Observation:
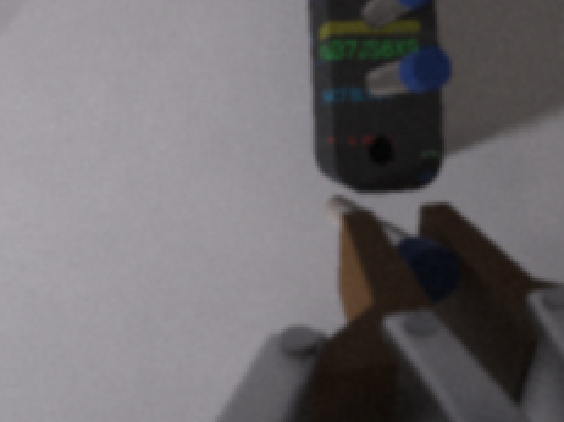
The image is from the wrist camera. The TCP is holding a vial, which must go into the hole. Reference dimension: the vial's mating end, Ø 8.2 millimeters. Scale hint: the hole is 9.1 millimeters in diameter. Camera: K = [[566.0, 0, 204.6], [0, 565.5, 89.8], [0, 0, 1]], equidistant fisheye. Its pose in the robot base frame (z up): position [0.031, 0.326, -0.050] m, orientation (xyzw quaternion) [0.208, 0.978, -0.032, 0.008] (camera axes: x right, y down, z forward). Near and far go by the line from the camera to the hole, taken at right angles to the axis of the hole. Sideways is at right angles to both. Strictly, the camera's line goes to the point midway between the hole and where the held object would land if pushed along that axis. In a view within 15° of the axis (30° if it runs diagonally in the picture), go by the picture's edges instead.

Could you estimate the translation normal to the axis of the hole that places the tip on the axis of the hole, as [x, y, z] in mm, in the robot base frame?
[-19.6, -9.7, 0.0]
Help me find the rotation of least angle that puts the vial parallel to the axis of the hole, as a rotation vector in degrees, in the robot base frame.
[0, 0, 0]
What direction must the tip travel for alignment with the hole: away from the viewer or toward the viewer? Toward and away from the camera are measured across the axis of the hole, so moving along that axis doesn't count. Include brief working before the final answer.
Tip at (337, 208), hole at (382, 150)
Gap along the axis ≈ 1.1 mm
Pushed straight in, it lands at (336, 207)
Its miss has a component of 21.3 px toward the viewer
Scale that way ≈ 3.22 px/mm
Offset = 21.3 / 3.22 = 6.6 mm
Answer: away
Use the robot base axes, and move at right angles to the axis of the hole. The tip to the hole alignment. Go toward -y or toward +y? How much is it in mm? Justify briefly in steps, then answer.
Move toward the bottom of the picture ≈ -20.8 mm, along [0.72, 0.69, 0.00]
Move away from the viewer ≈ 6.6 mm, along [-0.69, 0.72, 0.00]
y: -20.8 × 0.69 + 6.6 × 0.72 = -9.6 mm
Answer: -y, 9.6 mm
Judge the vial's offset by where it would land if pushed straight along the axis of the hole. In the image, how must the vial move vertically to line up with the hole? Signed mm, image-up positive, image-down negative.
+20.8 mm
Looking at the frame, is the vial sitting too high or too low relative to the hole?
Too low
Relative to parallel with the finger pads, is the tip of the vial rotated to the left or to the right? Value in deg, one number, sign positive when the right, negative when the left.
0
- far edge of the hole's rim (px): (396, 155)
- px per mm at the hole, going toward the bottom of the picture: 3.4
